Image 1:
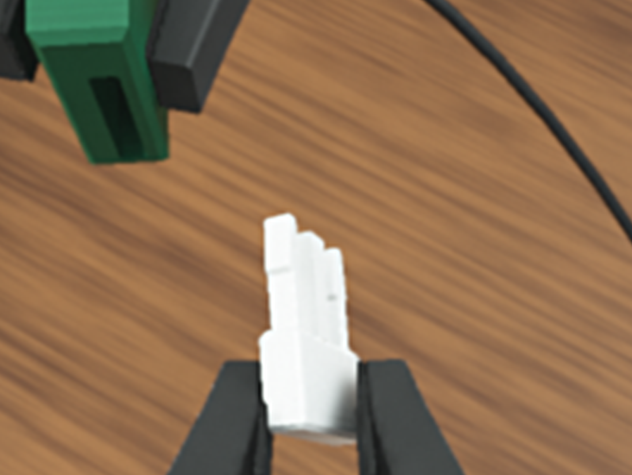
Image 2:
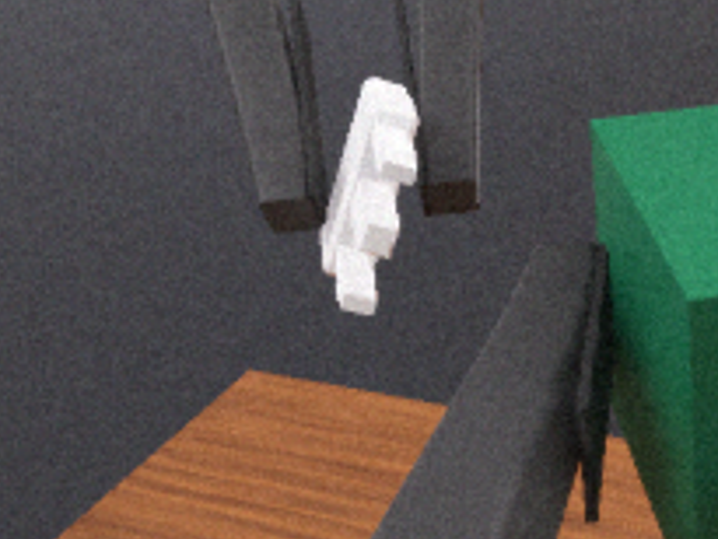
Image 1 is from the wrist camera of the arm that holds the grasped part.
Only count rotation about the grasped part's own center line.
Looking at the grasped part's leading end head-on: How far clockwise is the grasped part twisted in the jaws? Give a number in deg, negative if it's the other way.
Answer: 24.2

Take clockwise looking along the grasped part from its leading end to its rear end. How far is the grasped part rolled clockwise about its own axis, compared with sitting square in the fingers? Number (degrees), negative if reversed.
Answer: 24.2

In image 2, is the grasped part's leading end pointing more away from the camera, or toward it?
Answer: Toward

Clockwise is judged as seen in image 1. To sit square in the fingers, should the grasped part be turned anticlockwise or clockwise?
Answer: Clockwise

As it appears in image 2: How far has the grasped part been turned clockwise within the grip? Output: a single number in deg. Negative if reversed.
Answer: 24.2
